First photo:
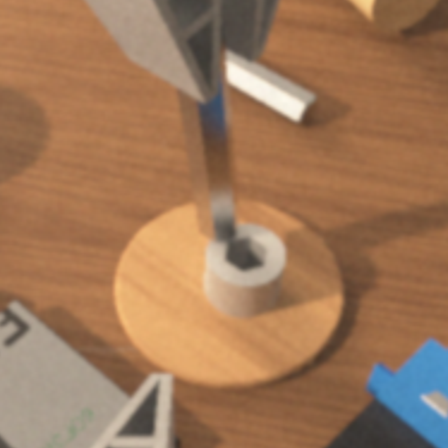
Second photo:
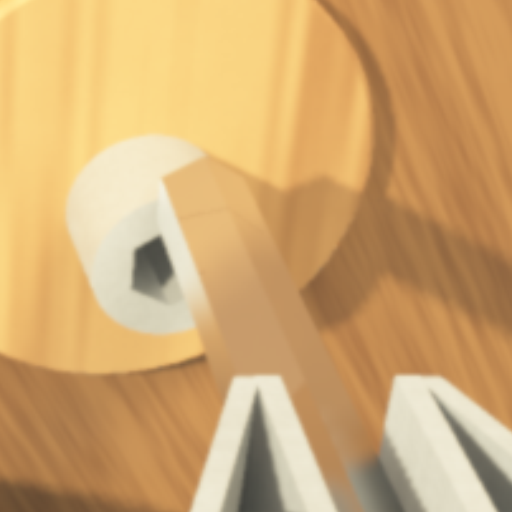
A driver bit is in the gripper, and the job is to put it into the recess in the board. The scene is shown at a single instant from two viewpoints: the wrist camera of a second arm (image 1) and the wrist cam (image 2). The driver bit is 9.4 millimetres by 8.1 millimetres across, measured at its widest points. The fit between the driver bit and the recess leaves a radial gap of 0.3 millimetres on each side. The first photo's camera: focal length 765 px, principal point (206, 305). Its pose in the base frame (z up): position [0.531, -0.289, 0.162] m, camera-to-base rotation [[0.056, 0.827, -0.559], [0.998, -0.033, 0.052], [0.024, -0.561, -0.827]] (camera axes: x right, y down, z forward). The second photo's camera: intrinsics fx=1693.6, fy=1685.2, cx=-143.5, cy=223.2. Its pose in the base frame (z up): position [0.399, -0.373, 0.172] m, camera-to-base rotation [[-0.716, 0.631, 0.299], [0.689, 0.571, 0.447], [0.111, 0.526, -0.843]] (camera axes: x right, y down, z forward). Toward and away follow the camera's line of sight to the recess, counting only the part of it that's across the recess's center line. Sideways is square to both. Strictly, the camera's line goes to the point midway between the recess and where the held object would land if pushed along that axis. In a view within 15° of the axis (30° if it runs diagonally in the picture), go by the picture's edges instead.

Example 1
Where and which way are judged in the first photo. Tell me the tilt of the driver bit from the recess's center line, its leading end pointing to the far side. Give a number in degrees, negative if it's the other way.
2

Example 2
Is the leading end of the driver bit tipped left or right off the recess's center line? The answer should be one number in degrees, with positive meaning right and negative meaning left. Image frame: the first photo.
6

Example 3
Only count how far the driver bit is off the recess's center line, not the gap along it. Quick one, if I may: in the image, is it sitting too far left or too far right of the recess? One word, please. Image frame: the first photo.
left

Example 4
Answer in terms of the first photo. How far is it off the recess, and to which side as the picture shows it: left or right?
6 mm to the left

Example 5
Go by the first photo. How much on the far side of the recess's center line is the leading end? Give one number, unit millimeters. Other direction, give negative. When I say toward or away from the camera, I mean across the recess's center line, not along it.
6

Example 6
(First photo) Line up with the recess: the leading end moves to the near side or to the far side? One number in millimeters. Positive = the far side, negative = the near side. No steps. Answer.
-6
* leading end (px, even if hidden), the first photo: (219, 227)
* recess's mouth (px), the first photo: (245, 253)
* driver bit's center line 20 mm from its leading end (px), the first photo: (212, 165)
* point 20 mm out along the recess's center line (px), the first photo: (252, 190)
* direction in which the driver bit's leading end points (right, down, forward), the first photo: [0.09, 0.53, 0.84]
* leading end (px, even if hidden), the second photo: (198, 195)
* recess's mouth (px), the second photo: (174, 265)
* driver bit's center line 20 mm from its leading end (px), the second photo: (241, 298)
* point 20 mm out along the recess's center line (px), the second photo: (232, 384)
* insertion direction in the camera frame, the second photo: [-0.11, -0.53, 0.84]
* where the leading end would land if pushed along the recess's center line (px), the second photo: (196, 192)
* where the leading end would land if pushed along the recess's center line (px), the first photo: (219, 229)

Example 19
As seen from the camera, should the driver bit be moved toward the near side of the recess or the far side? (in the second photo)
far

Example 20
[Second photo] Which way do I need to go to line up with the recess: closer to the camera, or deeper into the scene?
Deeper into the scene.
